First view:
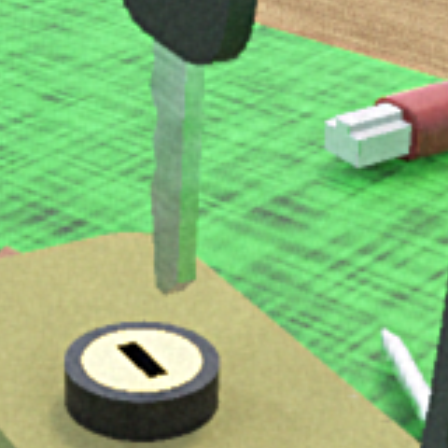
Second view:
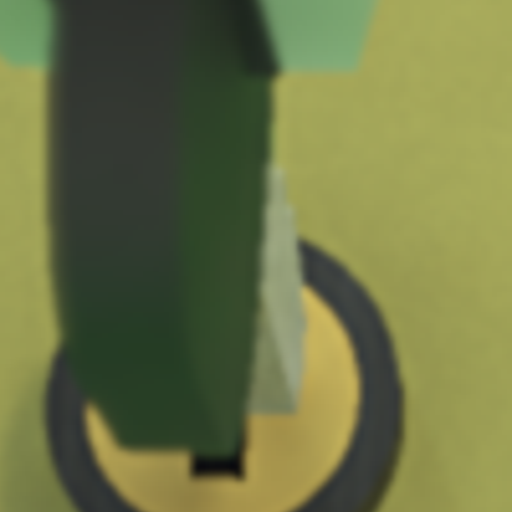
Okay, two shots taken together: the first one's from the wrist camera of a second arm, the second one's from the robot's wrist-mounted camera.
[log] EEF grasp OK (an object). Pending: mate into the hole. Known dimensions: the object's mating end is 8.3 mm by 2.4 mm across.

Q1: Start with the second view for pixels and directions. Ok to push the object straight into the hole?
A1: Not yet. Move the object 4 mm to the left. Then guide it straight in.
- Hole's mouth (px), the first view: (142, 359)
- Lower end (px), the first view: (168, 288)
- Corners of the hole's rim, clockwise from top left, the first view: (114, 346), (135, 340), (170, 374), (148, 380)
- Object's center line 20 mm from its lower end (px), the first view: (174, 132)
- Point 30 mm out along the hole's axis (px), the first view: (142, 128)
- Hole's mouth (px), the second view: (222, 394)
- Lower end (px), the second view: (281, 344)
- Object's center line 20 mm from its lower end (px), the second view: (248, 223)
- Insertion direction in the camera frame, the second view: [-0.01, 0.44, 0.90]
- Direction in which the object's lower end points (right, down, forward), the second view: [-0.03, 0.43, 0.90]
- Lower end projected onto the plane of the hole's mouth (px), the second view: (295, 385)
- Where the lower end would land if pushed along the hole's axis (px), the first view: (167, 350)
